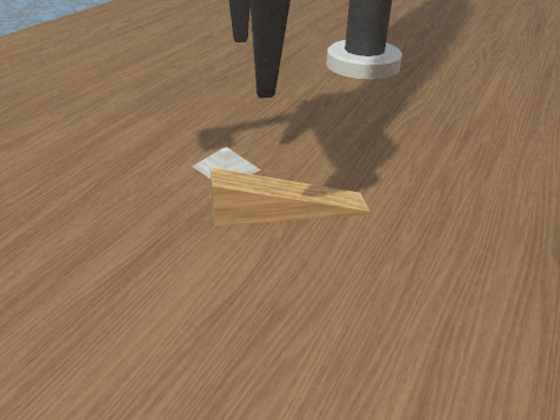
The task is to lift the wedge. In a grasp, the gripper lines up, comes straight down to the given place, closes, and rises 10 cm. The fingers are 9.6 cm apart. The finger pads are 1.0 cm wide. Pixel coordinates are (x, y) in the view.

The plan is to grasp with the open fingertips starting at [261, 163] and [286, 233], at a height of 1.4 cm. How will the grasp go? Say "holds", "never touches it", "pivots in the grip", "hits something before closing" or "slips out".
holds
